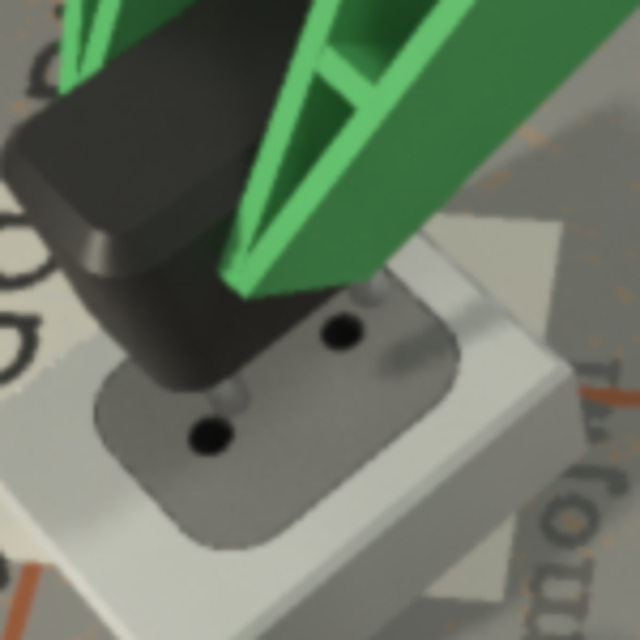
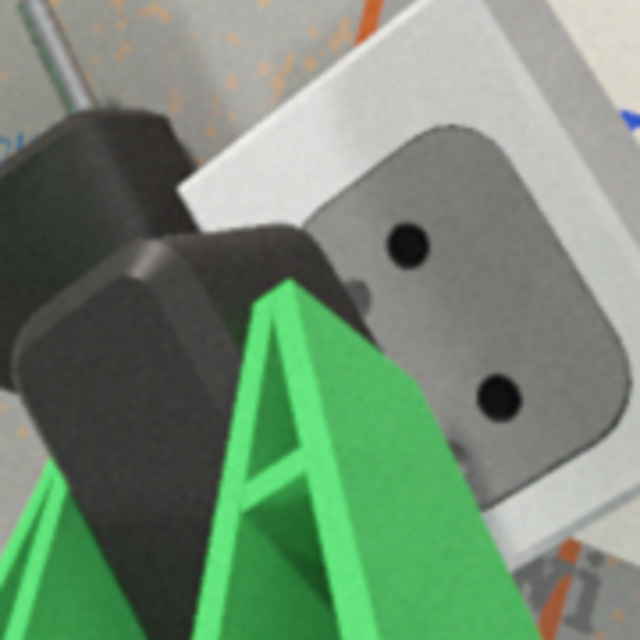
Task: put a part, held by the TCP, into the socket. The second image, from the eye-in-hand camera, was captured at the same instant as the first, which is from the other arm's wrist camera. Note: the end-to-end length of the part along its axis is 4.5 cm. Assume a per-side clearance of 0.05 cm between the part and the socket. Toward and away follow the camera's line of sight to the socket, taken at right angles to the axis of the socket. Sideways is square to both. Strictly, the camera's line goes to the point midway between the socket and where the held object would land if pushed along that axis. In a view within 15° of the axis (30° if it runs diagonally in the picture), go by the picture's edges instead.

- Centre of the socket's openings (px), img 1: (277, 383)
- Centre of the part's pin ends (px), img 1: (301, 347)
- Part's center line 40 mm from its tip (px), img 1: (203, 128)
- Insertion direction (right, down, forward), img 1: [0.03, 0.47, 0.88]
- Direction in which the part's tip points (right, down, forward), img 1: [0.03, 0.47, 0.88]
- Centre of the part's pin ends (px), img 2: (402, 377)
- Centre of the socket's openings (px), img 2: (452, 321)
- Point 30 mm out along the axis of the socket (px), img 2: (316, 362)
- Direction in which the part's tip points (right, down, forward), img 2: [0.44, -0.05, 0.89]
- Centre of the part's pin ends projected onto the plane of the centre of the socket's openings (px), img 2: (440, 364)
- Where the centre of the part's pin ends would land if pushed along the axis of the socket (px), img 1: (320, 387)
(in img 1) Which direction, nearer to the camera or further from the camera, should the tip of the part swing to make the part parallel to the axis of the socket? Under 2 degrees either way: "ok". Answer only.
ok
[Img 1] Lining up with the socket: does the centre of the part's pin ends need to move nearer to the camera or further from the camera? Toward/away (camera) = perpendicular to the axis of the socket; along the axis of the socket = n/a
Further
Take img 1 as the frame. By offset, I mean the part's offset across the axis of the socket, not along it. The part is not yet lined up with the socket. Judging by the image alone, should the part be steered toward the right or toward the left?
Toward the left
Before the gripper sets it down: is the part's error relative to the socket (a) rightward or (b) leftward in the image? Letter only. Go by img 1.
a
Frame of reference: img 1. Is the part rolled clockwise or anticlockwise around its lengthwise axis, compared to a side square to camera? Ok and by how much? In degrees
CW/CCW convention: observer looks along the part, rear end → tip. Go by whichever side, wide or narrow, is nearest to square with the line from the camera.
Anticlockwise, 18 degrees
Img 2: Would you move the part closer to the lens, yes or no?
Yes
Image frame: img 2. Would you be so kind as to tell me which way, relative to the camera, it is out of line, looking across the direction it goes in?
Away from the camera
